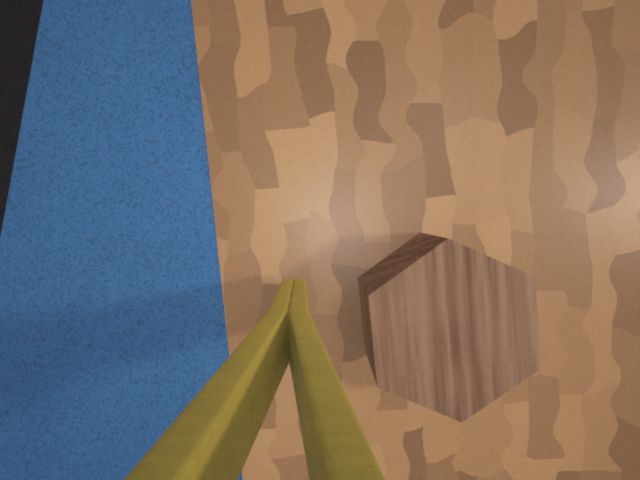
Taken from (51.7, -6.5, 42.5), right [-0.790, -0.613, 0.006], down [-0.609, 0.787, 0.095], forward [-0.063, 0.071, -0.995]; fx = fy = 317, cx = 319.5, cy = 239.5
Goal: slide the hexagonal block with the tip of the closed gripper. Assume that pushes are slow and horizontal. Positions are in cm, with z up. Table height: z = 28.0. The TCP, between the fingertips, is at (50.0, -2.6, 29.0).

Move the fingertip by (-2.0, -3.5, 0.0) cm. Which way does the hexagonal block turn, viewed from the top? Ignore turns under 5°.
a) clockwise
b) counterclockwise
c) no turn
a
